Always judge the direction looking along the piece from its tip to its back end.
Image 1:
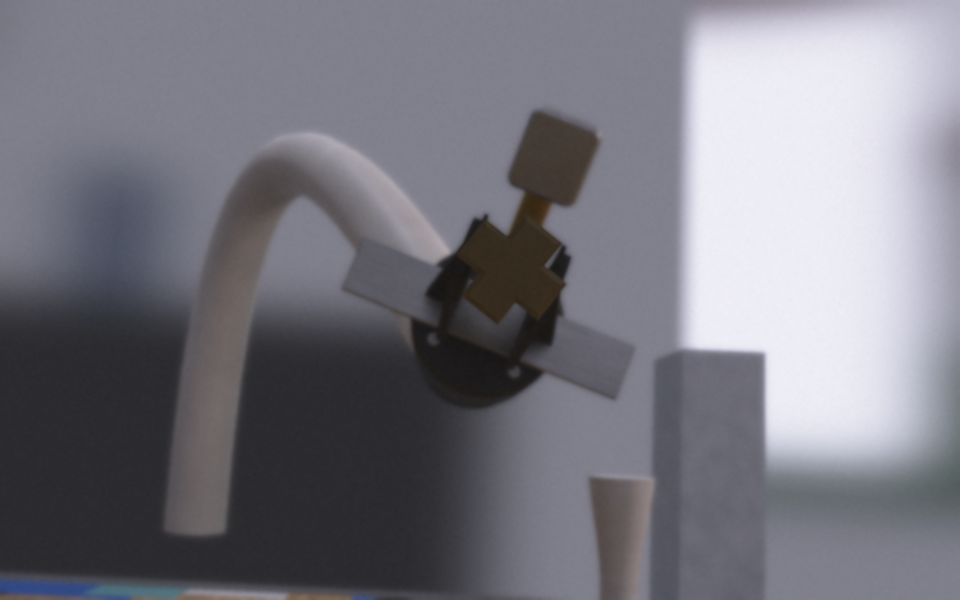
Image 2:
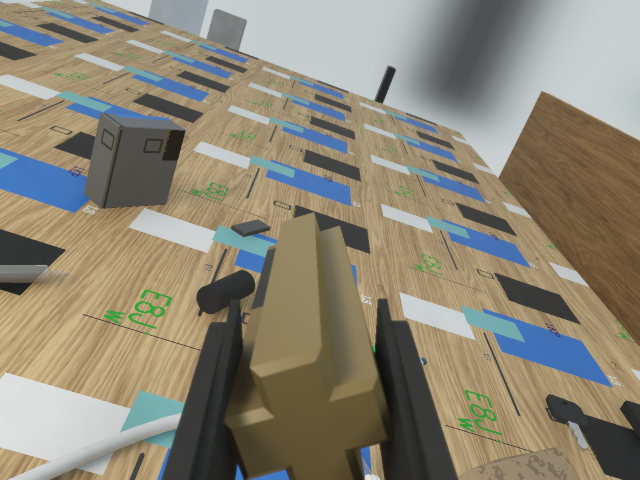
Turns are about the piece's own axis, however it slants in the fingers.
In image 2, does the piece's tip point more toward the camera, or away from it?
away
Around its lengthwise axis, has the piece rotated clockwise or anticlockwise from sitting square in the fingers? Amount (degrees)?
17° clockwise
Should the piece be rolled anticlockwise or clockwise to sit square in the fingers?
anticlockwise
